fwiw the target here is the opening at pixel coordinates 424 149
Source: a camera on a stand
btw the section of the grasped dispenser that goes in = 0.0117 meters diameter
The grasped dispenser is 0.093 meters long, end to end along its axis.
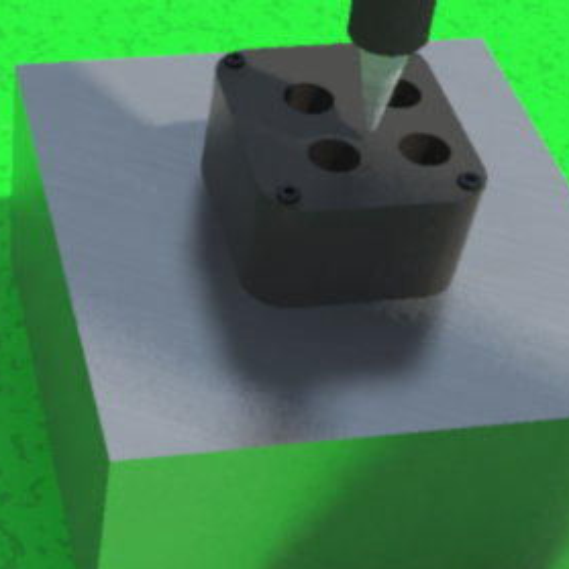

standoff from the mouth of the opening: 0.0038 m
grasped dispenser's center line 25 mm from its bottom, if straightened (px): [396, 28]
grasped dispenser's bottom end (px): [370, 127]
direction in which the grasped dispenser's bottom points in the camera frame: [0.00, 0.67, 0.74]
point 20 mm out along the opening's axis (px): [447, 73]
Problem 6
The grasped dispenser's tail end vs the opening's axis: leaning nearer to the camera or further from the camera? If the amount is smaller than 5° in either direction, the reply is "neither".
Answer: neither
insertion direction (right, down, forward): [-0.04, 0.63, 0.77]
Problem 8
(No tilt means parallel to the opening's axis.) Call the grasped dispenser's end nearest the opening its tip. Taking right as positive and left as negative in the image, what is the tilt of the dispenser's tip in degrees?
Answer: 4°
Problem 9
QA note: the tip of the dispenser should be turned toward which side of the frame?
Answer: Left
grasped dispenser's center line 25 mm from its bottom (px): [389, 25]
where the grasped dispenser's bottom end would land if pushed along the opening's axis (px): [367, 141]
